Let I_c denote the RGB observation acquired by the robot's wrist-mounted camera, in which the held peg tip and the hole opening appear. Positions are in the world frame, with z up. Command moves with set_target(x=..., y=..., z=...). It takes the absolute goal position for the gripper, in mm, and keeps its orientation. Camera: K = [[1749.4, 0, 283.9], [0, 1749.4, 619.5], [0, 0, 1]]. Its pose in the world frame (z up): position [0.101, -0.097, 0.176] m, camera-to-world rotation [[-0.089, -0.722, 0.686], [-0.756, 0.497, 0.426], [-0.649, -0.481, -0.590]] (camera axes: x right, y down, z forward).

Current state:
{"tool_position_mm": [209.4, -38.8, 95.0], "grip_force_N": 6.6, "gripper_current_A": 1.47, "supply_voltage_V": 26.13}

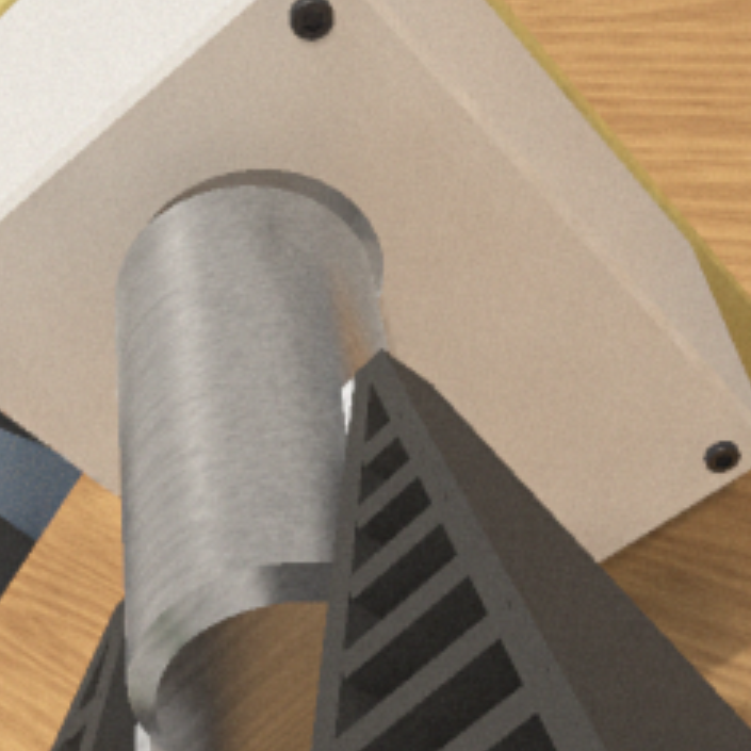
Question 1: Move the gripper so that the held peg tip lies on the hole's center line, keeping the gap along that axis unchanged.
set_target(x=209.4, y=-36.8, z=89.6)

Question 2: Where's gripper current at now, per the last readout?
1.47 A
